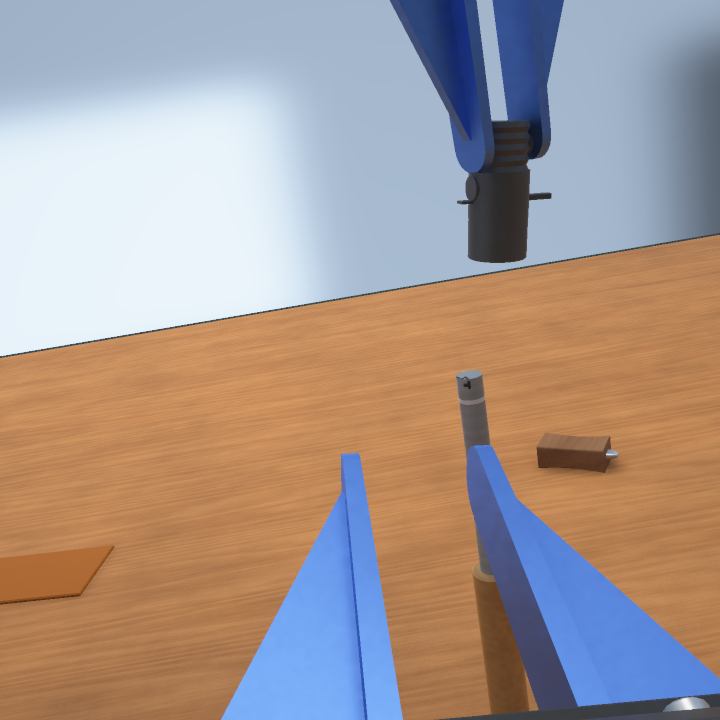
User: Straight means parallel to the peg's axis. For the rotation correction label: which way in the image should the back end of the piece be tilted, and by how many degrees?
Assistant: Left, 7°

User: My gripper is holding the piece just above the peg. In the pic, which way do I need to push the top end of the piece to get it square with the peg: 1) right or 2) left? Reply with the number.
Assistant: 2

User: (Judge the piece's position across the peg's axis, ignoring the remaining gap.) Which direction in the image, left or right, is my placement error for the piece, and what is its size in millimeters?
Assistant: Right, 11.0 mm

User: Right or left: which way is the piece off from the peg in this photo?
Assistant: It's off to the right.

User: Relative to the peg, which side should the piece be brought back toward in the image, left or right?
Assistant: Left

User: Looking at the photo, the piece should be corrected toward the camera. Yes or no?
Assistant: Yes

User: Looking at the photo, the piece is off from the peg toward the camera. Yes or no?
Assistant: No

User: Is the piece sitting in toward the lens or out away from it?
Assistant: out
